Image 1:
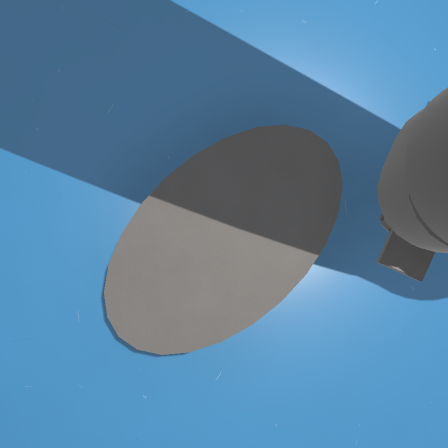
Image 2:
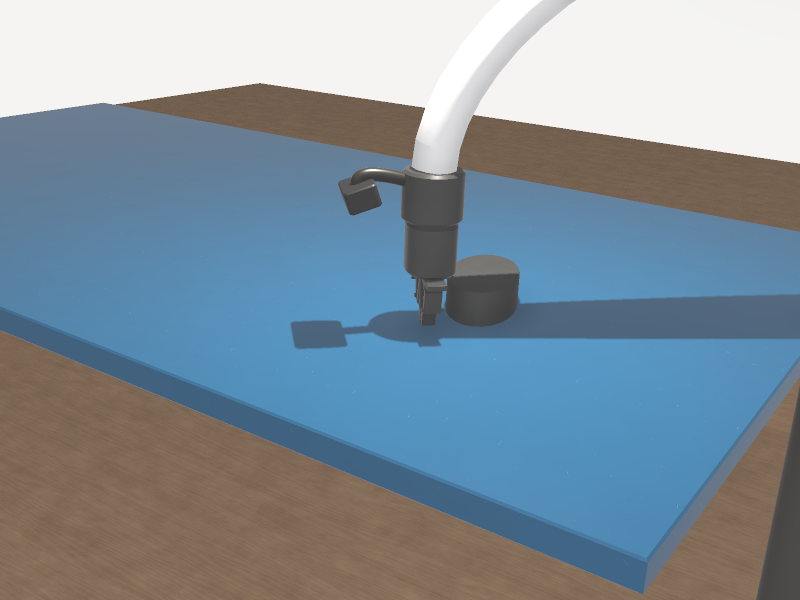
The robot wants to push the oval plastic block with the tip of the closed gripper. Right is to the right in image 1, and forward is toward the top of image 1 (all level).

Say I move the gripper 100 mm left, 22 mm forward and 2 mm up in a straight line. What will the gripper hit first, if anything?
The oval plastic block
